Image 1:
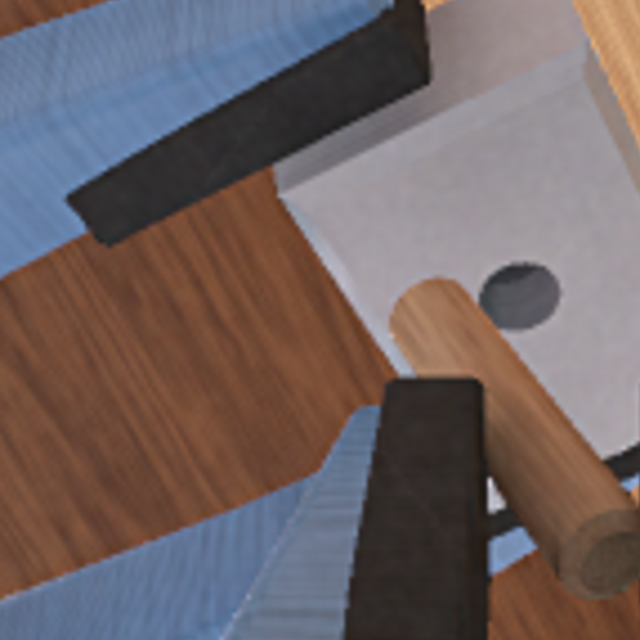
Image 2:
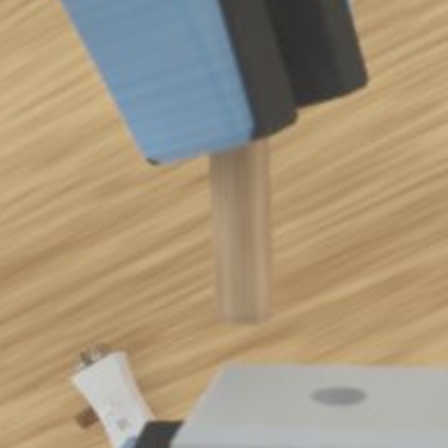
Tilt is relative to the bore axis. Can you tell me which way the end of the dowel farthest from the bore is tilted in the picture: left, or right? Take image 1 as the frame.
Right
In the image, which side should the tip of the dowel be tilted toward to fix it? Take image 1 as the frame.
Right
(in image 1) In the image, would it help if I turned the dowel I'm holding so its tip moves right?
Yes
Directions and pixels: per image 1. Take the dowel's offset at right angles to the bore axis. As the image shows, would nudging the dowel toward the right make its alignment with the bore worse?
No
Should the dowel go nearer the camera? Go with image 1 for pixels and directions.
No
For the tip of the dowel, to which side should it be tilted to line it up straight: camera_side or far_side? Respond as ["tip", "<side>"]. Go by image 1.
["tip", "camera_side"]
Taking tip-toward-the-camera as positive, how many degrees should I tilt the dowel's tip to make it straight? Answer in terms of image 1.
5 degrees
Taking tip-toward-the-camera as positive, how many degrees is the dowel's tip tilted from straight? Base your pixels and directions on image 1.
-5 degrees
